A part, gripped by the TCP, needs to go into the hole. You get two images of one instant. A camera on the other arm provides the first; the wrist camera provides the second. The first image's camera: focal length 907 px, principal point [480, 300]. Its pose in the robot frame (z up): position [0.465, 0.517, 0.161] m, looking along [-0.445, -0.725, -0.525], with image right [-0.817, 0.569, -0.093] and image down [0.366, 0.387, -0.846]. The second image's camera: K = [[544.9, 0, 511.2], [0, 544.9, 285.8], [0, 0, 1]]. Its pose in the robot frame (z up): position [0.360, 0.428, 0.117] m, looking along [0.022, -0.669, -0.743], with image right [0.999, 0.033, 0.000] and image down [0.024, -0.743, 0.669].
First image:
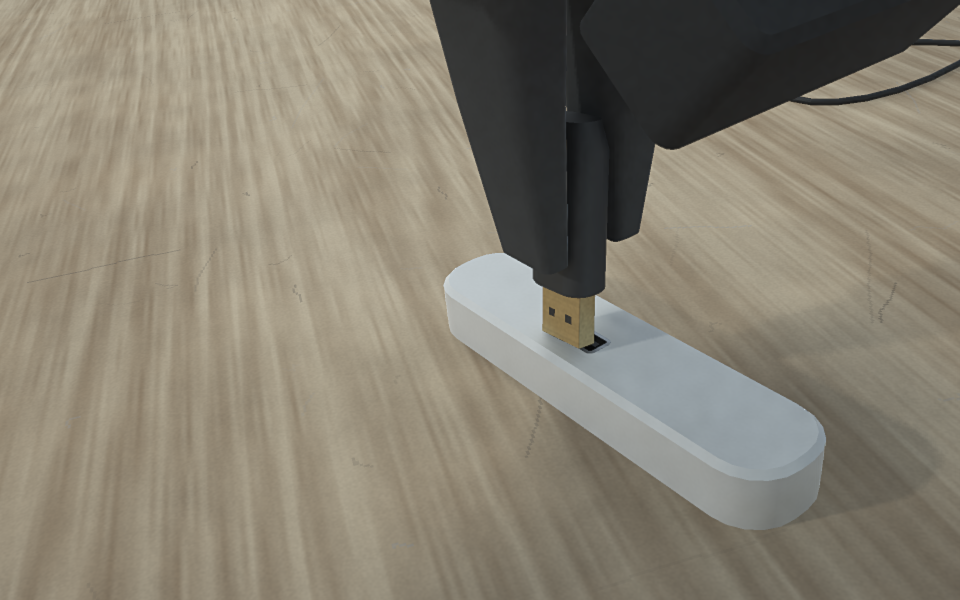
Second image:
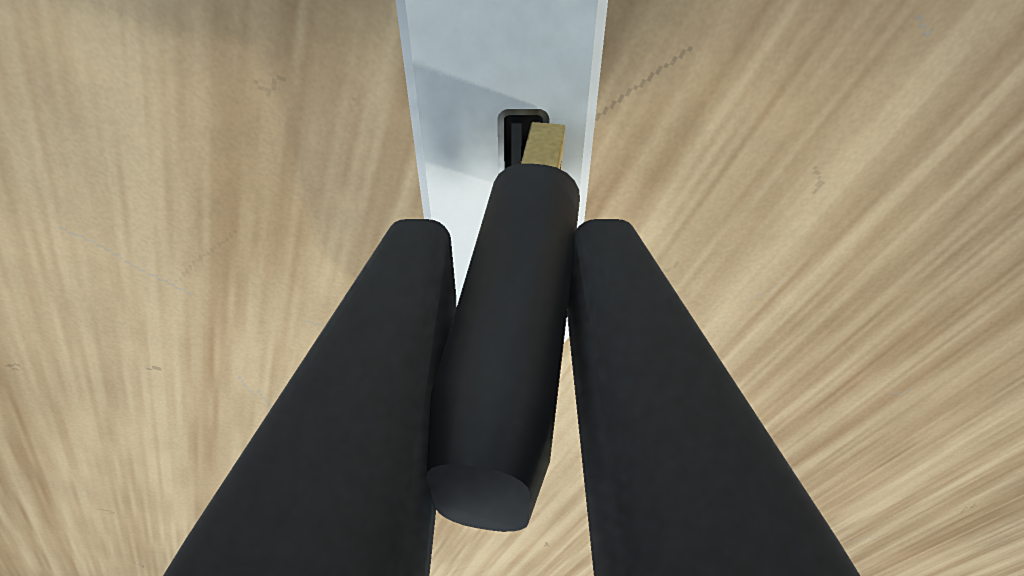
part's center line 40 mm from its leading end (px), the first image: [570, 152]
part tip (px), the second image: [546, 161]
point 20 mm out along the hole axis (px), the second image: [525, 247]
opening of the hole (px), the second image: [522, 158]

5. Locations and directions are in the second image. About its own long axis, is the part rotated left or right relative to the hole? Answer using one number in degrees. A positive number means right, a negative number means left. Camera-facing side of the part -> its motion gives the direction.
0
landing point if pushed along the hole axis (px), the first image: [567, 341]
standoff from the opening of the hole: 1.0 mm

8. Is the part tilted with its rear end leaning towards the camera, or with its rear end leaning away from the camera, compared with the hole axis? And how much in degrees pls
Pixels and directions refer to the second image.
away, 5°
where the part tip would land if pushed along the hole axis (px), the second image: [546, 158]

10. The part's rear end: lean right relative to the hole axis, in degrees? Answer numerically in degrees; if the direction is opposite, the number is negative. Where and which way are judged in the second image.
-9

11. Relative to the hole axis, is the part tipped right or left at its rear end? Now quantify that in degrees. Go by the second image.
left, 9°
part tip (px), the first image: [567, 337]
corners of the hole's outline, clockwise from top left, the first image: [550, 328], [568, 319], [608, 342], [590, 352]
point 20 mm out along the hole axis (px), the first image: [575, 254]
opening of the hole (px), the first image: [578, 335]
